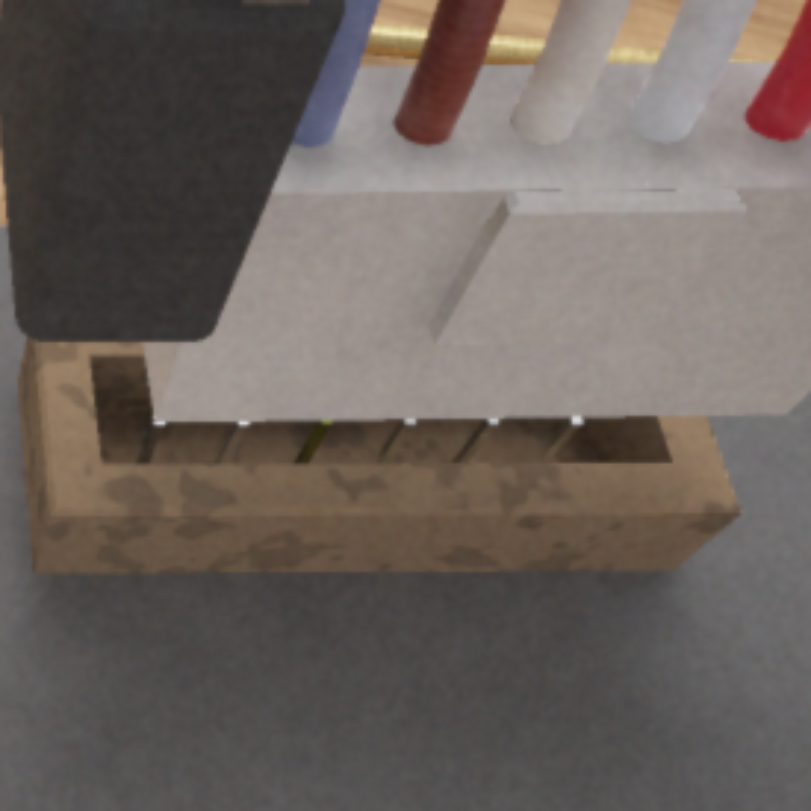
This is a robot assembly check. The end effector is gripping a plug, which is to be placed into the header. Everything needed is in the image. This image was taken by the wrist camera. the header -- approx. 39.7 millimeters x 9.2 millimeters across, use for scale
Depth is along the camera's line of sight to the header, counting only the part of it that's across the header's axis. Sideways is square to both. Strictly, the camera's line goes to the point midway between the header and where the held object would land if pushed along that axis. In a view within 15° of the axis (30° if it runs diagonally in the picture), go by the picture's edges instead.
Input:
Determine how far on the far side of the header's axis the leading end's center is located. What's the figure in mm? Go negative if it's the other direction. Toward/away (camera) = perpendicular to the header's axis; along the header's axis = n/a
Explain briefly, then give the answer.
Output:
Leading end at (452, 366), header at (375, 408)
Gap along the axis ≈ 9.6 mm
Pushed straight in, it lands at (398, 445)
Its miss has a component of 21.9 px closer to the camera
Scale that way ≈ 11.56 px/mm
Offset = 21.9 / 11.56 = 1.9 mm
So: -1.9

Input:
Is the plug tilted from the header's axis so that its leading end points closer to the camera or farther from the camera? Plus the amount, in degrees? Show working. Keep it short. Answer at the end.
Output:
If it were straight, the plug would be seen about 41° from end-on
It's seen about 43° from end-on
Its upper end leans 43 - 41 = 2° farther from the camera, so its leading end points closer to the camera
So: closer, 2°

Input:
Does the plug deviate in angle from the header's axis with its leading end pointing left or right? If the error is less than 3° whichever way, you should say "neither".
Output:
neither
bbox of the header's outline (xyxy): [89, 353, 673, 464]
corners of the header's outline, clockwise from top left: (89, 355), (636, 353), (673, 462), (101, 464)
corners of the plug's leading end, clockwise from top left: (137, 317), (737, 310), (783, 417), (154, 425)
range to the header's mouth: 10.7 cm
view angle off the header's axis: 39°
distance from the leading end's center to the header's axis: 3.3 mm
